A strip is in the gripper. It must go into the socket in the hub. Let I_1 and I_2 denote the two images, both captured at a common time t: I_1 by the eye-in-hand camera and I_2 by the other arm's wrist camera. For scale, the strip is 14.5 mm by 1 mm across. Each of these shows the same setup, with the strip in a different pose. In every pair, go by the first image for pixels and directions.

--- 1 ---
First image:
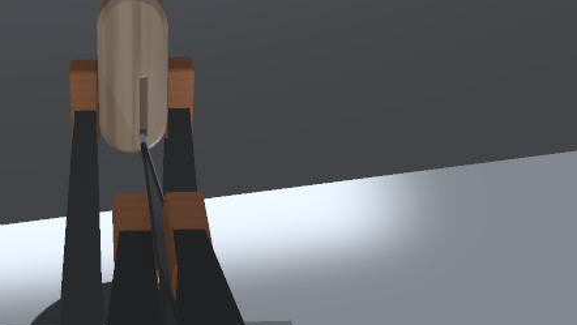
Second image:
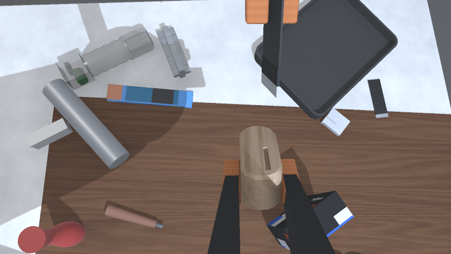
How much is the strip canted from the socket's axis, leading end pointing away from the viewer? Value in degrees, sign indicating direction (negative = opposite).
0
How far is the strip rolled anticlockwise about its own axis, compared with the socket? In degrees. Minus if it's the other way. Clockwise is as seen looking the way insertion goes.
16
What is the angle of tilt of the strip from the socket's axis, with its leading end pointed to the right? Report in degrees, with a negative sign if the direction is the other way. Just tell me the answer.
0
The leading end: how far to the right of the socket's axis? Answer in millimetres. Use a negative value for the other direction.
0.0
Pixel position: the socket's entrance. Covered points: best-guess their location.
(143, 107)

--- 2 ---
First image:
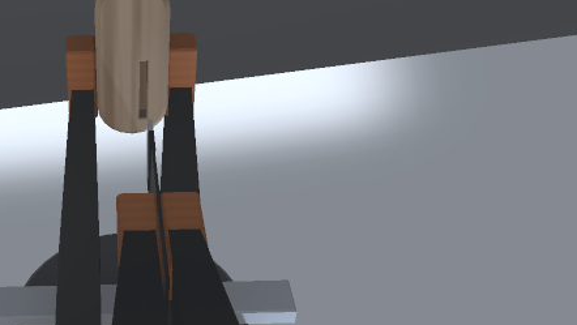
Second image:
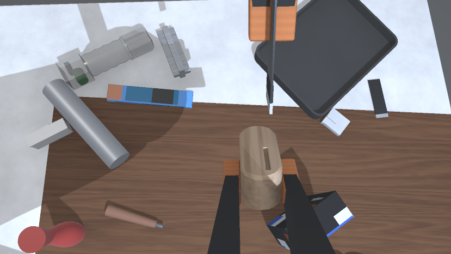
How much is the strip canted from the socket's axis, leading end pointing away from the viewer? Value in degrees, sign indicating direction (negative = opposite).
0
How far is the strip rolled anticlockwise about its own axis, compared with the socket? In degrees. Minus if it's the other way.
0
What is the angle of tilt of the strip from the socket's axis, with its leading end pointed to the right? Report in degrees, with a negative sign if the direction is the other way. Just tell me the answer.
0
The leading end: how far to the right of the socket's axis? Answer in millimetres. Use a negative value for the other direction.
0.0
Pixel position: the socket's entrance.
(143, 90)

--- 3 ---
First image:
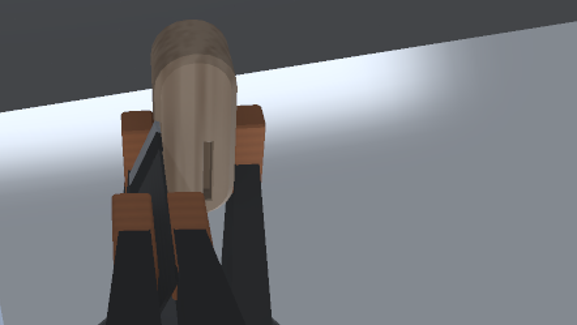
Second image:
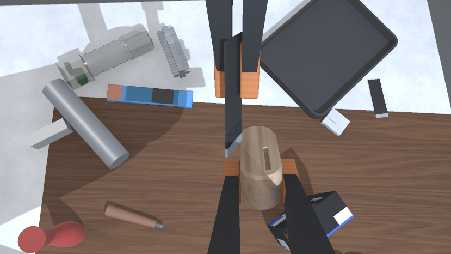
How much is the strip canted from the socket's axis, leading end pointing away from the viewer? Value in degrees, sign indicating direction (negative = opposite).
0
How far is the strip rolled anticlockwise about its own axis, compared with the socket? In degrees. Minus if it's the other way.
-24
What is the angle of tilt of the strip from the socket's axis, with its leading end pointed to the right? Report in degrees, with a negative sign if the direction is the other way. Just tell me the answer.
-1
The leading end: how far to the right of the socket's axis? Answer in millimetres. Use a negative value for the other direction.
-12.6
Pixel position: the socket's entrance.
(207, 172)
